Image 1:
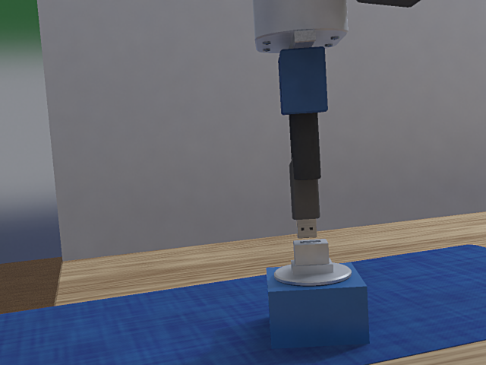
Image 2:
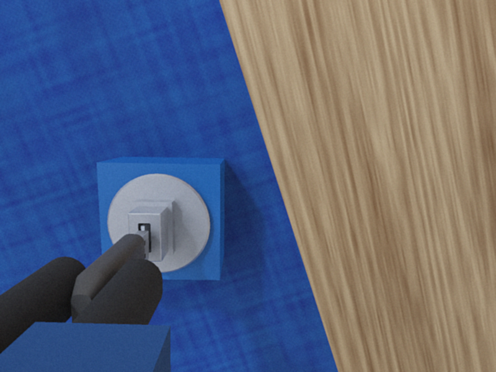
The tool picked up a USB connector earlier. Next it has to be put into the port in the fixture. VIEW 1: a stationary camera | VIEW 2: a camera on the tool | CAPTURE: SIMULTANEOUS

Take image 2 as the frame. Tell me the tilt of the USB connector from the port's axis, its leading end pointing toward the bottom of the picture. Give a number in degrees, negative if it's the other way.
0.0

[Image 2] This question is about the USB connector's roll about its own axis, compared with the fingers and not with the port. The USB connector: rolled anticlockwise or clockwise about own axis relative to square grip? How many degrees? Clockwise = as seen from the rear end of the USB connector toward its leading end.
0.0°

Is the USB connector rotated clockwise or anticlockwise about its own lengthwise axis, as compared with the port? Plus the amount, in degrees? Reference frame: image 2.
Clockwise, 0.9°

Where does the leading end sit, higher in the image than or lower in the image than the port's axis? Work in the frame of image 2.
Lower

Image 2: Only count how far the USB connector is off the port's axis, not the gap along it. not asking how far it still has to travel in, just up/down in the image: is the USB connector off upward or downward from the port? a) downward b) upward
a
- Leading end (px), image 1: [307, 237]
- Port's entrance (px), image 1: [310, 241]
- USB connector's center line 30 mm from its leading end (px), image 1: [304, 189]
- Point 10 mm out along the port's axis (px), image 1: [309, 225]
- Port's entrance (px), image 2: [144, 237]
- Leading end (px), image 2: [143, 244]
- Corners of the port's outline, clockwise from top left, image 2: [137, 223], [150, 223], [151, 252], [139, 252]
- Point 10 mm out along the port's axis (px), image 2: [137, 246]
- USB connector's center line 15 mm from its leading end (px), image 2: [130, 258]
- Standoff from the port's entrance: 2.9 mm
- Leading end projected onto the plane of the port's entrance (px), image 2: [145, 242]
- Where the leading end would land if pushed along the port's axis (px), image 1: [307, 241]

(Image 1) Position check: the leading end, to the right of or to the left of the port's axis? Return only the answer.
Left

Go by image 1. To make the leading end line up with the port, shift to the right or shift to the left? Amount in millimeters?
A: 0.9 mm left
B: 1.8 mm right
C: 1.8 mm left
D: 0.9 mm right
B
